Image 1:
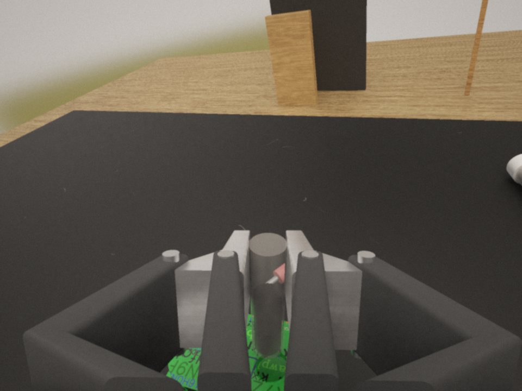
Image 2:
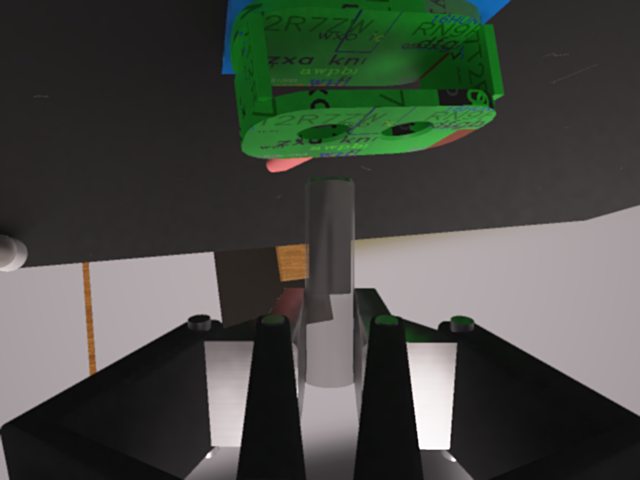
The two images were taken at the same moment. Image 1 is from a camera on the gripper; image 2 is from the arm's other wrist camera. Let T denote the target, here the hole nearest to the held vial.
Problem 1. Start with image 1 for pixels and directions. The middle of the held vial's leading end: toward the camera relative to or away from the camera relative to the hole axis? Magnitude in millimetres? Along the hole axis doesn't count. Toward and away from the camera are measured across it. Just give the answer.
0.0 mm
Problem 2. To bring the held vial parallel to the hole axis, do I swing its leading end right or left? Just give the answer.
Right
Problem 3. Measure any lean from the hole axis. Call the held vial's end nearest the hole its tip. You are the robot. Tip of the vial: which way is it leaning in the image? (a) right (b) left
b
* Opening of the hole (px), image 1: [271, 364]
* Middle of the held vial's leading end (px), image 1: [267, 346]
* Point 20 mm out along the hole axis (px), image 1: [265, 334]
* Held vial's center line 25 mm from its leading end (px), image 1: [267, 302]
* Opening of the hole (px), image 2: [323, 134]
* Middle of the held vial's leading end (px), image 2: [330, 180]
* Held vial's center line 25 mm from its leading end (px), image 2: [329, 275]
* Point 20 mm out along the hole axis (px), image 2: [333, 208]
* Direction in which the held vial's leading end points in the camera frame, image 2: [0.00, -1.00, 0.04]
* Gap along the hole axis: 12.4 mm
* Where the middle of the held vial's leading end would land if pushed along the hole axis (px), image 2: [323, 134]
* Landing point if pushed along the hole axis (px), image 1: [271, 364]
